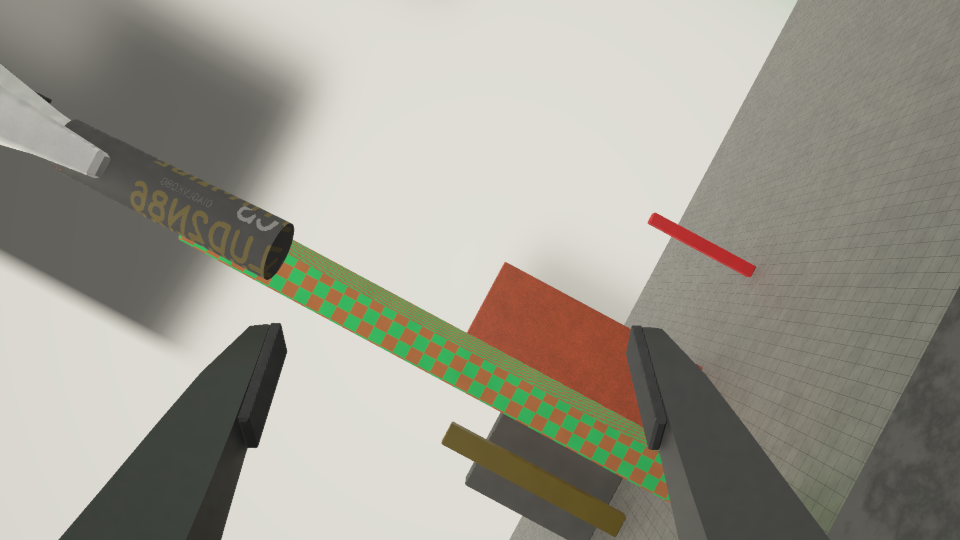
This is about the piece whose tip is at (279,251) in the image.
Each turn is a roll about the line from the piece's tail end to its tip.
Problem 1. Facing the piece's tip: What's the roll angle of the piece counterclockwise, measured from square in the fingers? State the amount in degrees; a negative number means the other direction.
6

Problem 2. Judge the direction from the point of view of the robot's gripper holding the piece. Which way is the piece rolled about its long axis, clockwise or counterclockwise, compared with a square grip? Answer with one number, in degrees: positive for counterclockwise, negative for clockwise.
-6
